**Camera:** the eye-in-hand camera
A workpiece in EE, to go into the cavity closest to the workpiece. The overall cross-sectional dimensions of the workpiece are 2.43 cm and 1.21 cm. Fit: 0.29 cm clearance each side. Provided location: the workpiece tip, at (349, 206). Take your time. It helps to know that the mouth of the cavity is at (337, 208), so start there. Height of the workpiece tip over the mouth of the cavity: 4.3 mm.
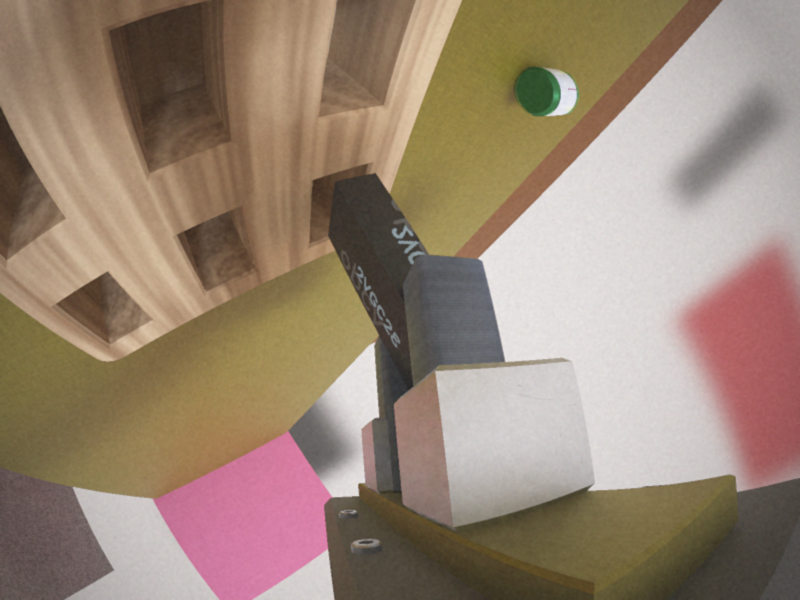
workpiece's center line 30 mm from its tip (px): (397, 289)
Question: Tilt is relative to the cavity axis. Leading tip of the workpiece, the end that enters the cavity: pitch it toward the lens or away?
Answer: Toward the lens
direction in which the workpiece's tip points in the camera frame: [-0.47, -0.84, 0.28]
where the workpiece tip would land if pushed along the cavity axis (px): (342, 196)
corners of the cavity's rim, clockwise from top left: (314, 181), (370, 165), (354, 227), (310, 246)
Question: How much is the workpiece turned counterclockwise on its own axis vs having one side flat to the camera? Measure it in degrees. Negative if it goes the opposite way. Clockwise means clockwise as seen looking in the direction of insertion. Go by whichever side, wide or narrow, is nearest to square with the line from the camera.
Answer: -26
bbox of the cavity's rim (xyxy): [310, 165, 370, 246]
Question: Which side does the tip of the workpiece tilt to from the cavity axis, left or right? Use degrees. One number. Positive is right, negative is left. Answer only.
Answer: 6
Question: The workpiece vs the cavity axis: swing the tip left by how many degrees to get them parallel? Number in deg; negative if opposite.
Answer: 6
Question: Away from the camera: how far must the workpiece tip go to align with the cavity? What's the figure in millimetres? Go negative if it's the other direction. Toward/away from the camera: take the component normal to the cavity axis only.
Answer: 3.4
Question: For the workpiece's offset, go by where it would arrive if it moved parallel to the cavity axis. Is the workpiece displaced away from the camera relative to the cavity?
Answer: No
